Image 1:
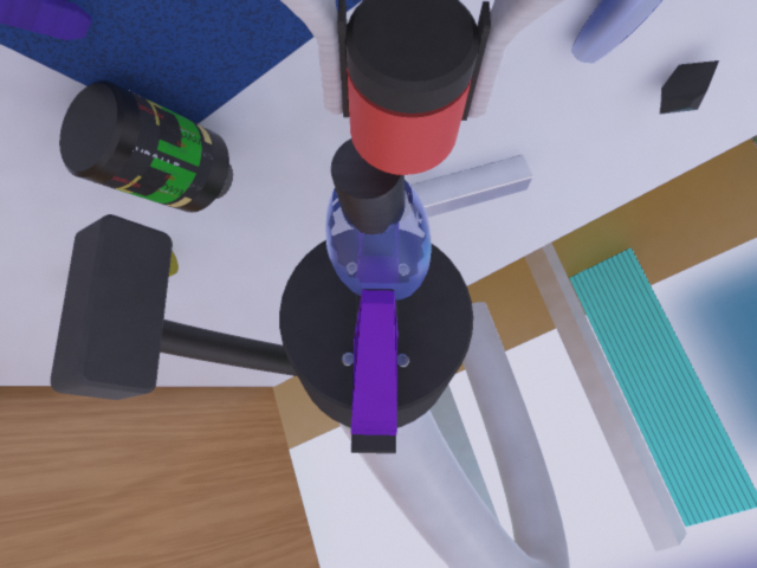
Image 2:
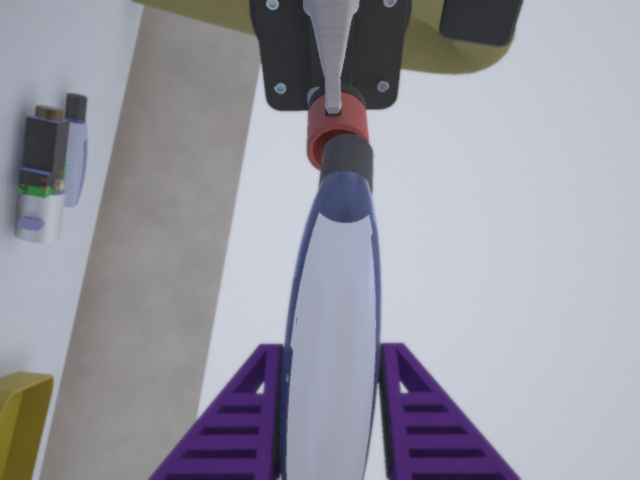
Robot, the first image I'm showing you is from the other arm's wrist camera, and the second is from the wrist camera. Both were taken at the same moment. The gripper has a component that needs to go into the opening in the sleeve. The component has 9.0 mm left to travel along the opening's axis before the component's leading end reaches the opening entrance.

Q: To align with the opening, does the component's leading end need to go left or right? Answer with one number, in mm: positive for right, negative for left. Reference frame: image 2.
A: -2.8
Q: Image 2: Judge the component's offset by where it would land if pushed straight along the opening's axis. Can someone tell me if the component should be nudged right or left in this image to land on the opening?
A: It should be nudged left.
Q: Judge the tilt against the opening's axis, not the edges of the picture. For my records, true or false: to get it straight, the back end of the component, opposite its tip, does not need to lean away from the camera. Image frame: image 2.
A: True
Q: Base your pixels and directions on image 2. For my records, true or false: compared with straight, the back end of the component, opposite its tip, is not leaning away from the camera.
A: False
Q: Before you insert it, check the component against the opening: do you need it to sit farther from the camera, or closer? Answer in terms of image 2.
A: Farther
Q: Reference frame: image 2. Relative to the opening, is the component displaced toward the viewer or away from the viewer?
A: Toward the viewer
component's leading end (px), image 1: [367, 166]
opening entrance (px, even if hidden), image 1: [403, 128]
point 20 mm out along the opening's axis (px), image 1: [398, 183]
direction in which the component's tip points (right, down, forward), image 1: [-0.05, -0.25, -0.97]
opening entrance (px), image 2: [338, 151]
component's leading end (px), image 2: [348, 153]
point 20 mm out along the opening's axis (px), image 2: [339, 198]
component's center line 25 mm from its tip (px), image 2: [342, 222]
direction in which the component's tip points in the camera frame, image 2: [0.09, -0.78, 0.62]
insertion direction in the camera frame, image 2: [0.01, -0.74, 0.67]
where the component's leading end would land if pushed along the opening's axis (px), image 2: [347, 133]
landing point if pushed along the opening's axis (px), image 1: [367, 139]
